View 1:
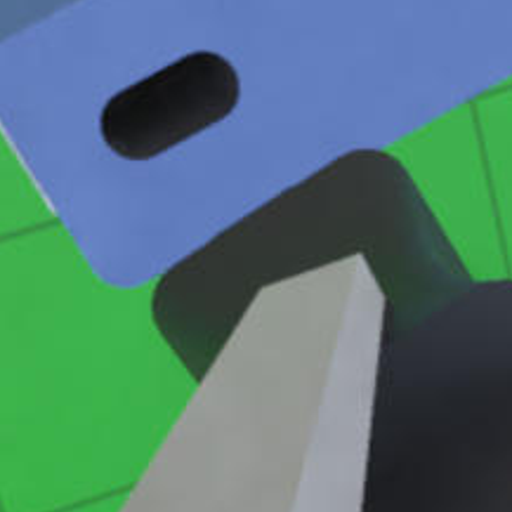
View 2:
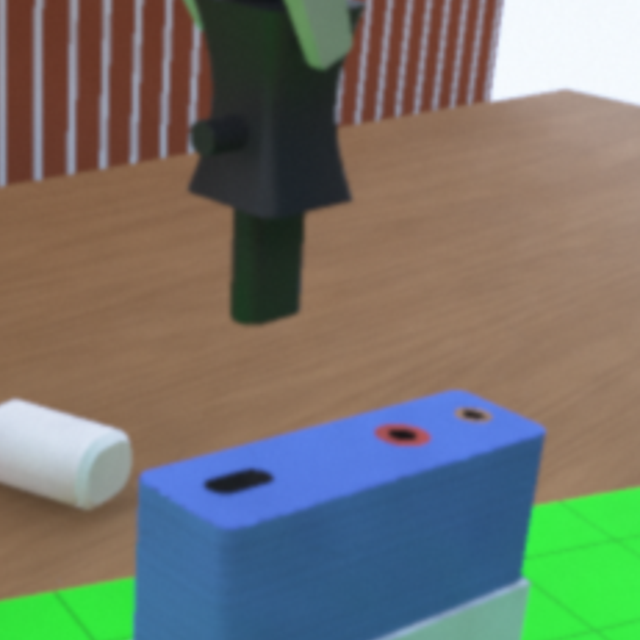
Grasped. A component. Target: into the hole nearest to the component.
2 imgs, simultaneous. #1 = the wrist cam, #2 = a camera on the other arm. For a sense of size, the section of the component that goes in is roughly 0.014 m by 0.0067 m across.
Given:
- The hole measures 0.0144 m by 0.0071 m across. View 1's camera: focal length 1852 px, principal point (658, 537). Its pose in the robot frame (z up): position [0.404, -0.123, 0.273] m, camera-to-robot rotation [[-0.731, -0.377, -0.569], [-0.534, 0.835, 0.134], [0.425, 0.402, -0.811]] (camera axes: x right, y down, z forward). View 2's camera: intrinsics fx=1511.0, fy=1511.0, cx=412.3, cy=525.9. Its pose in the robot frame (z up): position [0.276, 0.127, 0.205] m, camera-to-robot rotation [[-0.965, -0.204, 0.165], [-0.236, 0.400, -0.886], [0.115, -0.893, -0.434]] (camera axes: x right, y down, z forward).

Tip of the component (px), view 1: (272, 242)
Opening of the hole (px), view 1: (170, 106)
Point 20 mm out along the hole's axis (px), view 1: (218, 154)
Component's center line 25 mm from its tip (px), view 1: (347, 342)
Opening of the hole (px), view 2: (239, 481)
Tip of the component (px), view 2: (265, 314)
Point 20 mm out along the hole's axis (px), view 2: (246, 376)
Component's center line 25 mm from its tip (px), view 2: (271, 166)
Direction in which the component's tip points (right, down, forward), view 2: [-0.09, 0.88, 0.46]
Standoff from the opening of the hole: 33 mm
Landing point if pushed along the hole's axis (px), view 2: (251, 491)
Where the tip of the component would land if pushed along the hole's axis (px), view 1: (186, 150)
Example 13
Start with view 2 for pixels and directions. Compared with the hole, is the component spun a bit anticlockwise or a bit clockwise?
anticlockwise
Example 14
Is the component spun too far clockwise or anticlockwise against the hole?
anticlockwise
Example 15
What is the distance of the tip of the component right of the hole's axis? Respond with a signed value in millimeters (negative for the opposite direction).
2
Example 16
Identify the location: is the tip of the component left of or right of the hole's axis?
Right
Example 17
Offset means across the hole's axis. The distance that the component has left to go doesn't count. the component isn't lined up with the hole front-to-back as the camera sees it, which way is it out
forward, toward the camera
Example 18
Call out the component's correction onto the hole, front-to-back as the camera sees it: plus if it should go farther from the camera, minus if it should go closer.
+4 mm
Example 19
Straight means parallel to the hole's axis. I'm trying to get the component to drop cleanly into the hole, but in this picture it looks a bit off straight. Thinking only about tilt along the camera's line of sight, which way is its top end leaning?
Toward the camera
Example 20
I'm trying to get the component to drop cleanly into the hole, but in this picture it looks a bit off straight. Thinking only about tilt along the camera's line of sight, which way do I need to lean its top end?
Away from the camera
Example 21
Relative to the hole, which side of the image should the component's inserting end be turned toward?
Left
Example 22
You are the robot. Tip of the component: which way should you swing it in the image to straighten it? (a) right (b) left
b
